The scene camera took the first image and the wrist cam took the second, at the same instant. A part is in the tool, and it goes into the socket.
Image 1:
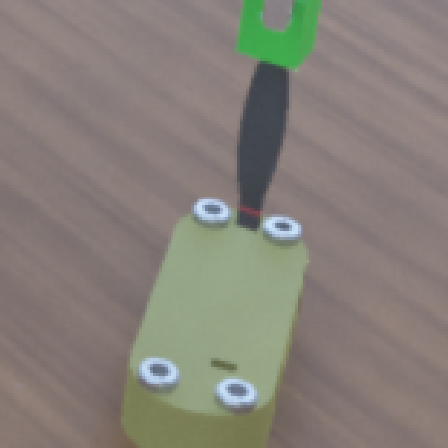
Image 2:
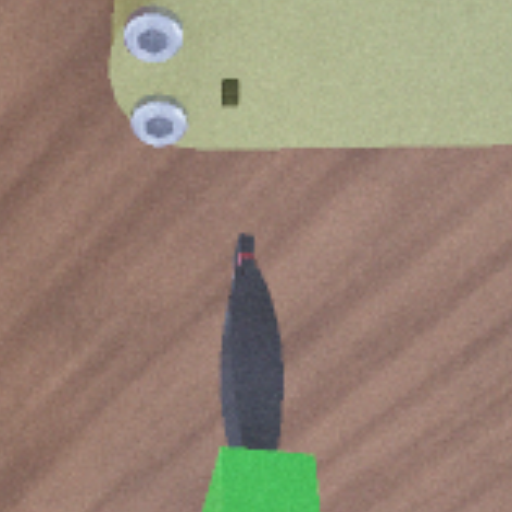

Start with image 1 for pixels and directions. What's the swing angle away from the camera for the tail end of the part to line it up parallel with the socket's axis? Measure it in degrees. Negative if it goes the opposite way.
-1.6

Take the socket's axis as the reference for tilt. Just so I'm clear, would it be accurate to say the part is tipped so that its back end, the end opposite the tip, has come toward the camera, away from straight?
No

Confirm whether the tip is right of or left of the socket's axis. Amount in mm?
right, 0.2 mm

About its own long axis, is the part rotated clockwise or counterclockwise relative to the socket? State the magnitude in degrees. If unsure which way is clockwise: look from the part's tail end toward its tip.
Hard to tell from this view: probably between 36.0° clockwise and 6.0° clockwise. A closer look or another angle would help.

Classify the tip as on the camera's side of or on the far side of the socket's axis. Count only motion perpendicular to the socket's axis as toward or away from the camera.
far side

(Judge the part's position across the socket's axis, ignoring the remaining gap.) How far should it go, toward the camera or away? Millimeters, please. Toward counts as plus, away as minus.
+1.1 mm
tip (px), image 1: x=247, y=227
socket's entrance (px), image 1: x=223, y=365
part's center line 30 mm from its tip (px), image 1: x=273, y=58
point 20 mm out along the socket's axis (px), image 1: x=240, y=260
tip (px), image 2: x=243, y=245
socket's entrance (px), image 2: x=230, y=93
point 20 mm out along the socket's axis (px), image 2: x=232, y=209
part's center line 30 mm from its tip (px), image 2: x=256, y=470
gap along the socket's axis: 25.5 mm
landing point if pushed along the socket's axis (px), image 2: x=240, y=93
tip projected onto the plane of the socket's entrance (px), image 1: x=225, y=361
